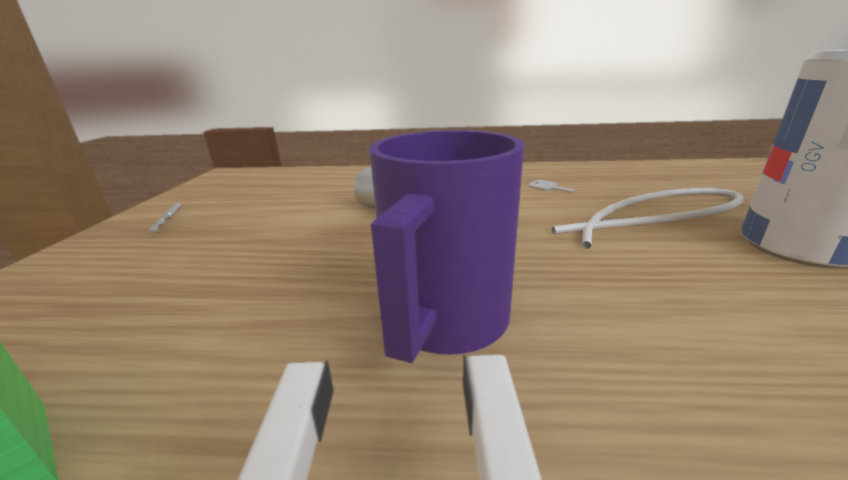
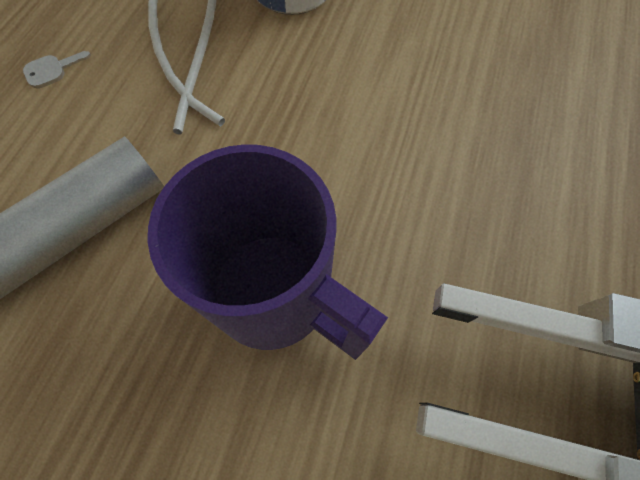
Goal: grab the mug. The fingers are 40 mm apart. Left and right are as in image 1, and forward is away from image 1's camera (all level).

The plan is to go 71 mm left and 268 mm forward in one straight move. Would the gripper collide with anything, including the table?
Yes
